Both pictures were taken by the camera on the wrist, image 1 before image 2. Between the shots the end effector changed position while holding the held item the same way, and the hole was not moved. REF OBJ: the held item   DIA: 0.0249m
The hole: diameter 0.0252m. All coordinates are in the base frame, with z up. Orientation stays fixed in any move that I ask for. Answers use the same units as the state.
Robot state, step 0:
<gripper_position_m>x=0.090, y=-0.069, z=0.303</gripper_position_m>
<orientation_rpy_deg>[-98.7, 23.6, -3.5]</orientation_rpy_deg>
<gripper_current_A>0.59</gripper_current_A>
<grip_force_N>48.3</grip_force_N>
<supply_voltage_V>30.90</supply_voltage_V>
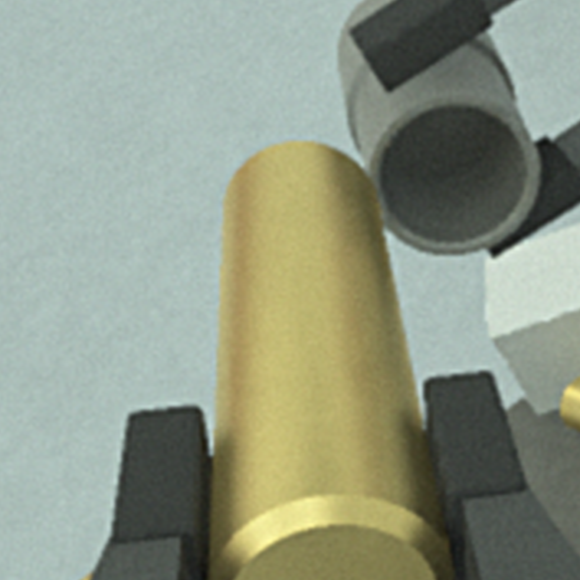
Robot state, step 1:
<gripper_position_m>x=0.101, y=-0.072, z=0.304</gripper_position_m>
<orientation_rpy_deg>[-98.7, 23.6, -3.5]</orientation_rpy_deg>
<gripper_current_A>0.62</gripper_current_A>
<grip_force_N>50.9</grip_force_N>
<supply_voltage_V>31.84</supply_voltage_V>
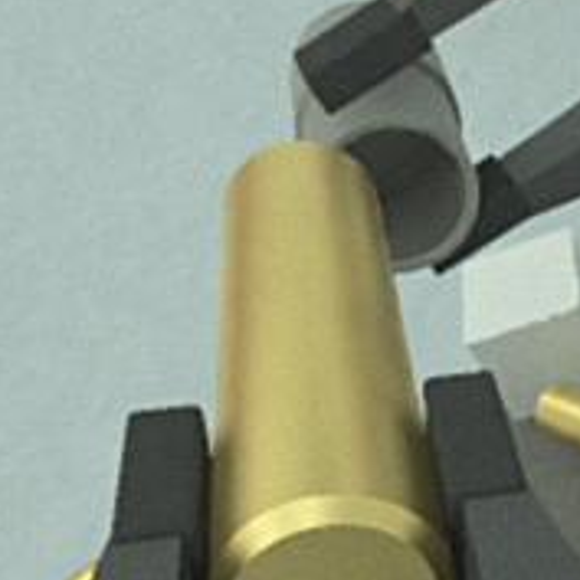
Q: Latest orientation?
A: [-98.7, 23.6, -3.5]
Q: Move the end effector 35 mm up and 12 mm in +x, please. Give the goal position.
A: x=0.113, y=-0.072, z=0.339
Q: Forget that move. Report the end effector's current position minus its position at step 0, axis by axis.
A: x=0.011, y=-0.003, z=0.001
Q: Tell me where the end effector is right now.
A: x=0.101, y=-0.072, z=0.304
